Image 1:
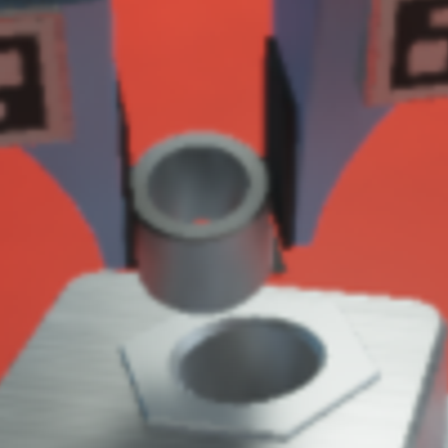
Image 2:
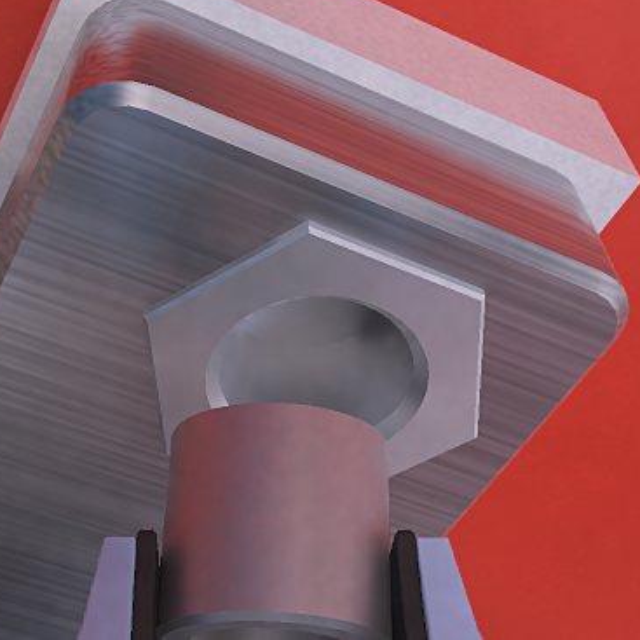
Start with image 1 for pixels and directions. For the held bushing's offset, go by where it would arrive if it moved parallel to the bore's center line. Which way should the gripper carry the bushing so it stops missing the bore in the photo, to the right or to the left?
It should carry it to the right.
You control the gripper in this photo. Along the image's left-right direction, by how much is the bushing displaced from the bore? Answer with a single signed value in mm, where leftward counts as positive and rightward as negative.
+5 mm
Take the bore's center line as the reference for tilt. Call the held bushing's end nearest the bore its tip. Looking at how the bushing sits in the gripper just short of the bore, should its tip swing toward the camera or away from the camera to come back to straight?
Its tip should swing 23° toward the camera.
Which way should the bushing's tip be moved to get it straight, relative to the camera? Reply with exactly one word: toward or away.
toward
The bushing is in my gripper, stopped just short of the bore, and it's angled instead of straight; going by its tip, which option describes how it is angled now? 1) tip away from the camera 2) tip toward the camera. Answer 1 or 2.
1
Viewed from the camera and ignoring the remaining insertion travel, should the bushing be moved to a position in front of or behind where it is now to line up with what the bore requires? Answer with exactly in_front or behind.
in_front
